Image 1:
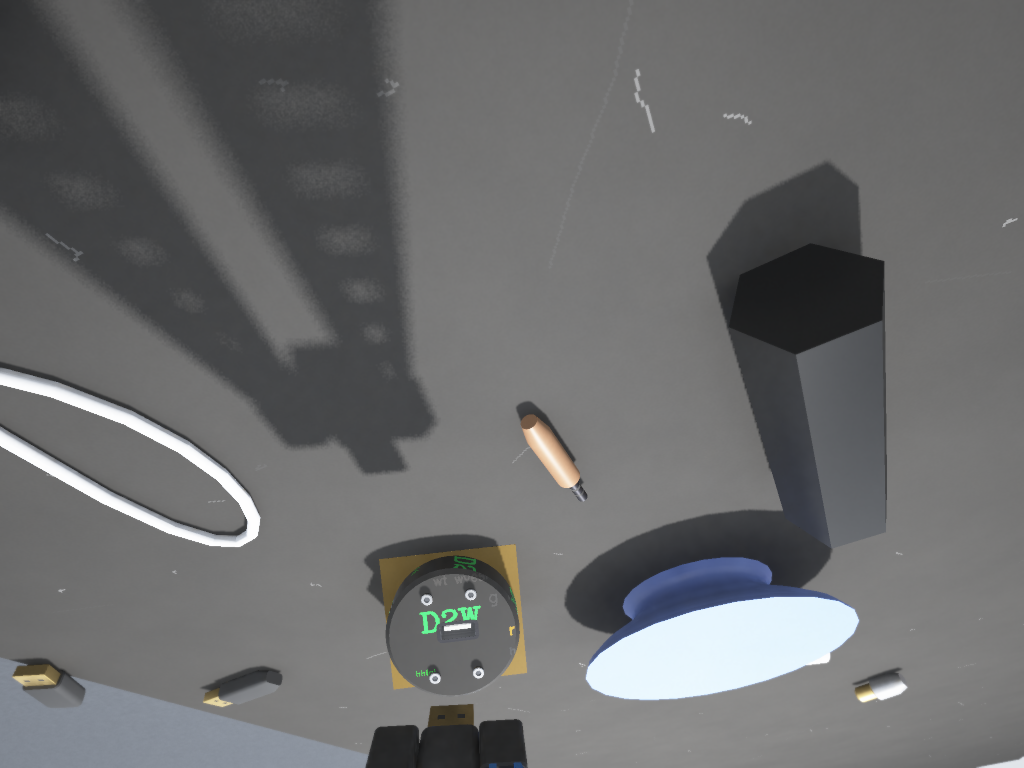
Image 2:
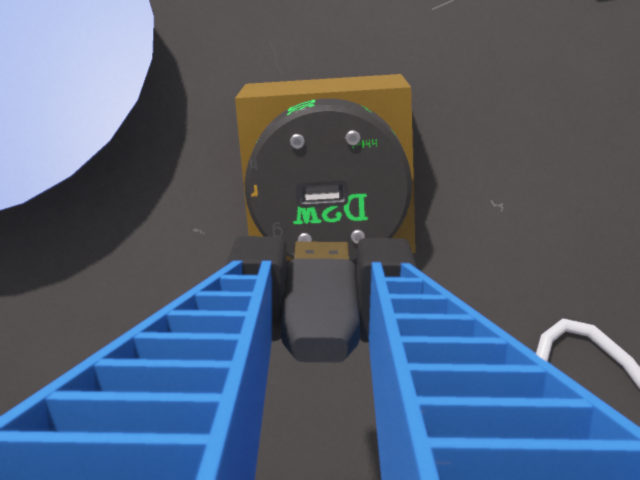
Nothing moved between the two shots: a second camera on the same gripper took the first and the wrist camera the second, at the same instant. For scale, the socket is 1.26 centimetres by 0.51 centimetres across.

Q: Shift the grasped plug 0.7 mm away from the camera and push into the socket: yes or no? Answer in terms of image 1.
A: No. Swing the grasped plug's tail end 5.3° away from the camera, pivoting on its leading end. Turn it 4.5° counterclockwise, as seen from its tail end. Then make that move, and push it straight in.
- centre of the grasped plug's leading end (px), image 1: (452, 712)
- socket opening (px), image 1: (457, 631)
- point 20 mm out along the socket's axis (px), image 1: (455, 663)
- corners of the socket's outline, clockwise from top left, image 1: (439, 626), (474, 622), (476, 635), (440, 640)
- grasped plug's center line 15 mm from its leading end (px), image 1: (449, 747)
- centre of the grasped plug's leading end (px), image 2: (321, 250)
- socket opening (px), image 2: (322, 194)
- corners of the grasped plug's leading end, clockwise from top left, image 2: (295, 240), (347, 241), (347, 259), (295, 258)
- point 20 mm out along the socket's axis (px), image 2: (321, 215)
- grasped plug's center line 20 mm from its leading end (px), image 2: (321, 291)
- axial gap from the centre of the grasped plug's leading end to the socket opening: 44.5 mm
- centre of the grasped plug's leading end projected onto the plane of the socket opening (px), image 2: (322, 196)
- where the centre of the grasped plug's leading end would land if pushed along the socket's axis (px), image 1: (457, 629)
